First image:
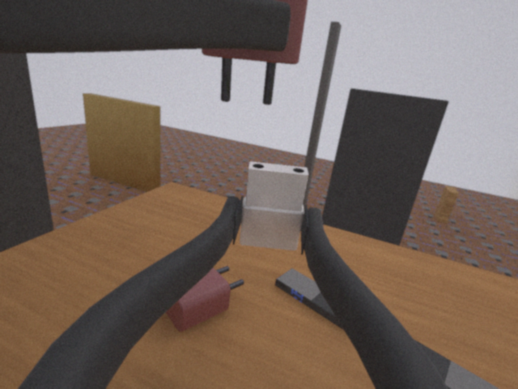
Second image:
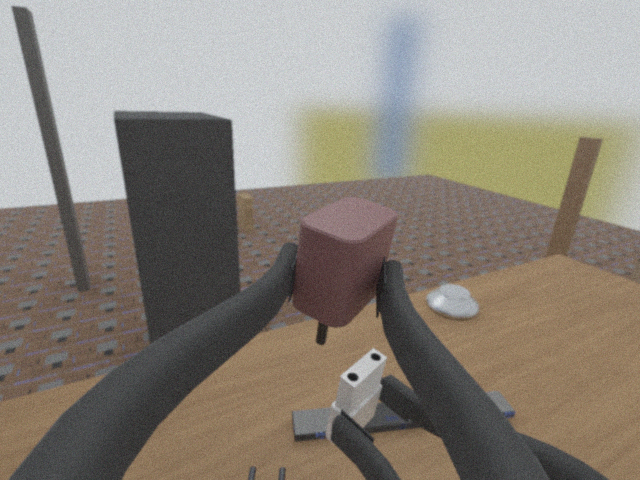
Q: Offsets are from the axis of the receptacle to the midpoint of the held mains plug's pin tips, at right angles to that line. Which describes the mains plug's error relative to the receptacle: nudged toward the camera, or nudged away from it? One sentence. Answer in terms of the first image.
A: It's nudged away from the camera.
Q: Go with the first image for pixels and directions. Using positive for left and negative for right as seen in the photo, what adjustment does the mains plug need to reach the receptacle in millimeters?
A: -17.9 mm
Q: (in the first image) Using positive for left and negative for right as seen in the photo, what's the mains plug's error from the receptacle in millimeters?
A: +17.9 mm
